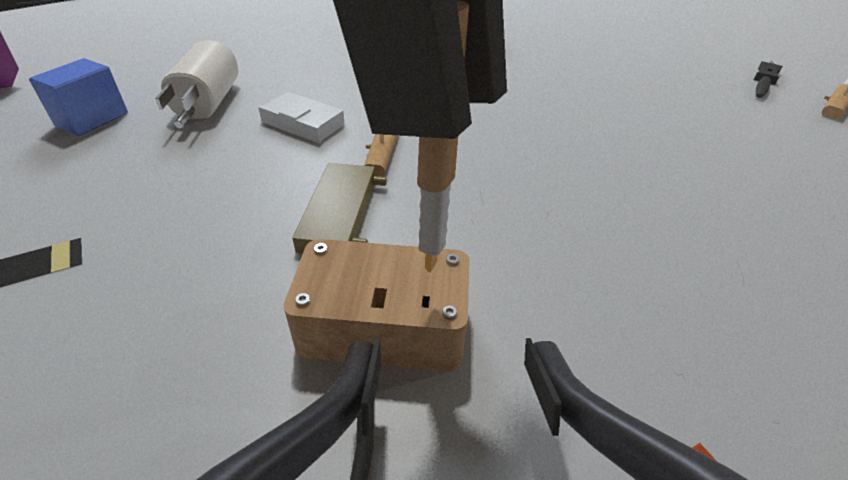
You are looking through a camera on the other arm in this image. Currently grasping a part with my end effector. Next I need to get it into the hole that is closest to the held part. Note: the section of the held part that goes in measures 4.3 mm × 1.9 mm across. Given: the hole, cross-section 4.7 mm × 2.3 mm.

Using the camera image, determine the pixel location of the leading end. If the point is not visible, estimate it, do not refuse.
(430, 270)

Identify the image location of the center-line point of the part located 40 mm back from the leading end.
(438, 148)

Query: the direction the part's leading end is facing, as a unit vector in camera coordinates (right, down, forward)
[-0.04, 0.76, 0.65]

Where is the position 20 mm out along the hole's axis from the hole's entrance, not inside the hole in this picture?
(427, 254)

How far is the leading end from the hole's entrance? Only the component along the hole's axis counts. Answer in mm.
11.1 mm

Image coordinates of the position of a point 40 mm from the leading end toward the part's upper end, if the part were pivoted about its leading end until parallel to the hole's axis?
(436, 151)

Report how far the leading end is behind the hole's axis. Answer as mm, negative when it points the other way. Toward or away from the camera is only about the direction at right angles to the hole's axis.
2.6

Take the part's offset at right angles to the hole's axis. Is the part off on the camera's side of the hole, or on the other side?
the other side

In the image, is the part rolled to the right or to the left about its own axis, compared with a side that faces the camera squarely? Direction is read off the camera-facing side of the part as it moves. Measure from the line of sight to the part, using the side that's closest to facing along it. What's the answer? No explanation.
Left

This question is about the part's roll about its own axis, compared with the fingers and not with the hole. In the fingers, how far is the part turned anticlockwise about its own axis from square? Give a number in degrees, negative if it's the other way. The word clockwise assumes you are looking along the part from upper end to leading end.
4

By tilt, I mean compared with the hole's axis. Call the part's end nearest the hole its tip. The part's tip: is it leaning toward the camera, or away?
toward

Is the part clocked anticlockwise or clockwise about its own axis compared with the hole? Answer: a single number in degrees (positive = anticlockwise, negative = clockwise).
-21

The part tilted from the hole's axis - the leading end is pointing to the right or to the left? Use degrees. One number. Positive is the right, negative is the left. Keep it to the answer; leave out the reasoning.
0

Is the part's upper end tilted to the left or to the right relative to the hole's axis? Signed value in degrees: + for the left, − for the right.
0
